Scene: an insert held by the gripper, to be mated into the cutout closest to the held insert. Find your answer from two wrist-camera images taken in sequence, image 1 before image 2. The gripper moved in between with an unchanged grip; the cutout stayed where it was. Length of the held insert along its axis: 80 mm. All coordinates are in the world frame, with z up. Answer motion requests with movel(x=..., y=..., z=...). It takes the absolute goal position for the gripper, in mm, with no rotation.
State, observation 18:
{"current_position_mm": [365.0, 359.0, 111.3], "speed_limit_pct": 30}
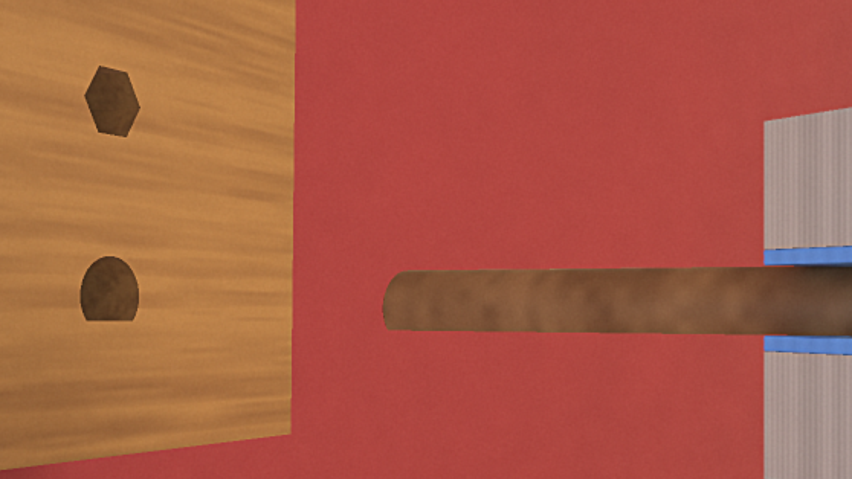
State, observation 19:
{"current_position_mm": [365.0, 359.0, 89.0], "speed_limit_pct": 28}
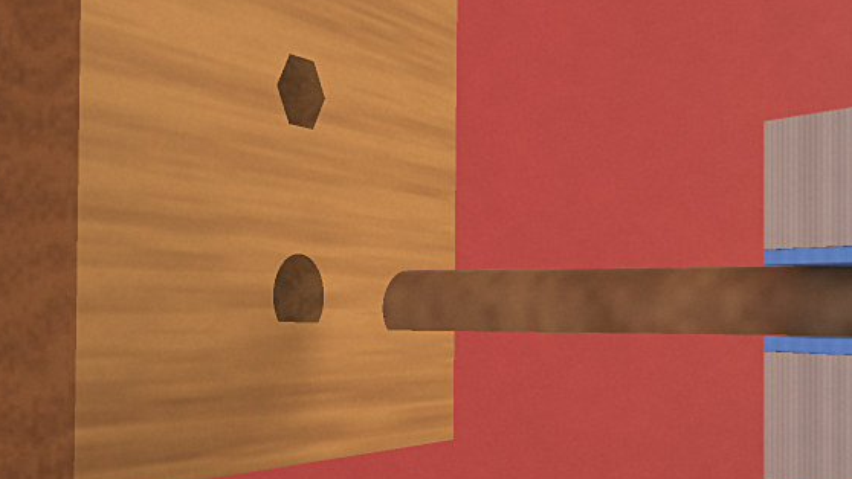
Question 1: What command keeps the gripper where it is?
movel(x=365.0, y=359.0, z=89.0)

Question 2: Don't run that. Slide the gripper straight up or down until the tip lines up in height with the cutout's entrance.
movel(x=365.0, y=359.0, z=77.8)
